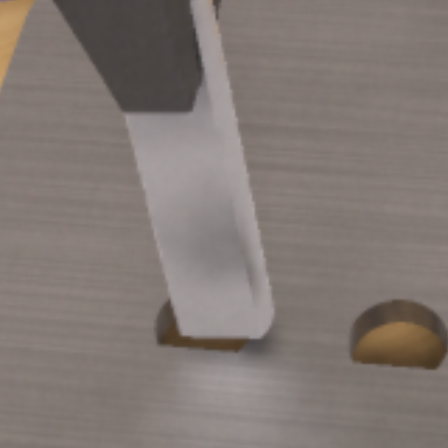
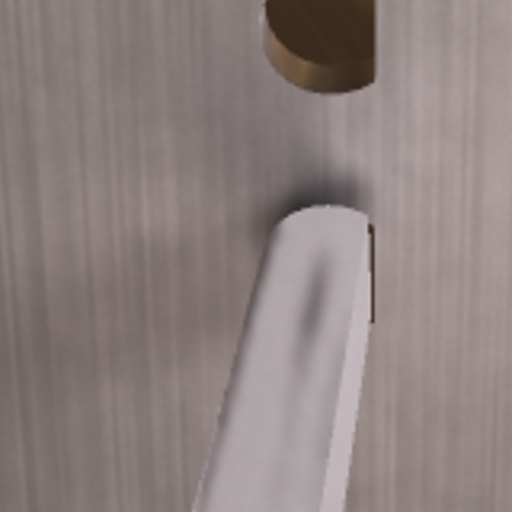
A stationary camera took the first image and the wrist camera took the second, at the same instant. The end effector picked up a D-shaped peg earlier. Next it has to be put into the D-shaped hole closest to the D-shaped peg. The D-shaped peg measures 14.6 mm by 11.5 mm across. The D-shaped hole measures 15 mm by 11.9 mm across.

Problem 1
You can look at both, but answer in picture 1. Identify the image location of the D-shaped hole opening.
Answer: (204, 324)

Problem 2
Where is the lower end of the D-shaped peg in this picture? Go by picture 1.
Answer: (226, 318)

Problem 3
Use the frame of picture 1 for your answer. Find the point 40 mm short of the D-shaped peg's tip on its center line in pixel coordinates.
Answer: (183, 126)

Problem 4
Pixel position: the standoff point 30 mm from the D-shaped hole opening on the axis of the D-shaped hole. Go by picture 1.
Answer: (179, 200)

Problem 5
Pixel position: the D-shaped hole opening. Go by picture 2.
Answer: (333, 276)

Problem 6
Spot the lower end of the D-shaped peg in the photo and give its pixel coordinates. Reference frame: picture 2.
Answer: (331, 258)

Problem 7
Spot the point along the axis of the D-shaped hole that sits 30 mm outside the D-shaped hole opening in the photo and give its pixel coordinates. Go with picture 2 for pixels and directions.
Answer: (317, 505)

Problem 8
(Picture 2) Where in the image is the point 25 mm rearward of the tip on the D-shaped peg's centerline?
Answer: (293, 455)

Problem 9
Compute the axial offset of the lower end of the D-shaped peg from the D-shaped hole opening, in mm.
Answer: 2 mm

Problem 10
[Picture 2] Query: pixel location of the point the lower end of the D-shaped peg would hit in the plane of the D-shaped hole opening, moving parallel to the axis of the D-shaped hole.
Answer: (332, 247)

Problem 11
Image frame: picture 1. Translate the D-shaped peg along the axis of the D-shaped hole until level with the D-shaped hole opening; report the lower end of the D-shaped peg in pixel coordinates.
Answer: (227, 325)

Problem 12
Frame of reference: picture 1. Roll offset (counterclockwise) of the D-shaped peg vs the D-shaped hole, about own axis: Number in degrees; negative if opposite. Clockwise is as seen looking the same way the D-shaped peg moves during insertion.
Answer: 2

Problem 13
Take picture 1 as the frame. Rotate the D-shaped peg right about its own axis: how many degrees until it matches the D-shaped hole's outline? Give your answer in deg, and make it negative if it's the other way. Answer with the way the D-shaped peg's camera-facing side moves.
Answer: -2

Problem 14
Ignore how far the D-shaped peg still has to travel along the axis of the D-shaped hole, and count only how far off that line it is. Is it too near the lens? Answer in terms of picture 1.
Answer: Yes

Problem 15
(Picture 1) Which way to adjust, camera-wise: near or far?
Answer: Far.

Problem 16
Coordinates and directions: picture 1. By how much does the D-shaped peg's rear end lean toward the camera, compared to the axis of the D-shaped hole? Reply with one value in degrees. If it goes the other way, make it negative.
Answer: -6
